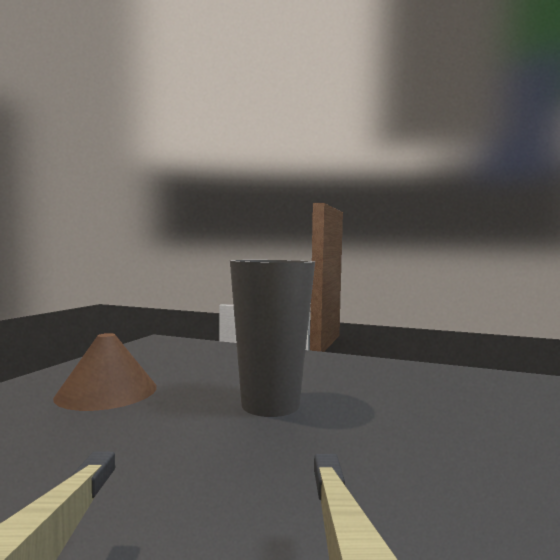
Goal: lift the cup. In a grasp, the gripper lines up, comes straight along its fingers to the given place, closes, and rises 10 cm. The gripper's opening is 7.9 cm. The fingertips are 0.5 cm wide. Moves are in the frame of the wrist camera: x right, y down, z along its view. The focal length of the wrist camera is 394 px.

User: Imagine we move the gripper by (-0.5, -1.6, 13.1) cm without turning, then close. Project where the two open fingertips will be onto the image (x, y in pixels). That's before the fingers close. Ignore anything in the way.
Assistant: (183, 356) and (291, 358)

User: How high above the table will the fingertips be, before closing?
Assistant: 3.8 cm

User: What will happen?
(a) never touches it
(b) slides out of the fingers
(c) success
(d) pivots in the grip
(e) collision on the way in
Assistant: e

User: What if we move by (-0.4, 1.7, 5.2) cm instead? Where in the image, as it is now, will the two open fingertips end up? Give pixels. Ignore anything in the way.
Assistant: (150, 447) and (298, 449)

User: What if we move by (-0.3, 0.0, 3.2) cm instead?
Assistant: (137, 430) and (302, 432)

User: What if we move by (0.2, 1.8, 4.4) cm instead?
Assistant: (156, 456) and (311, 458)
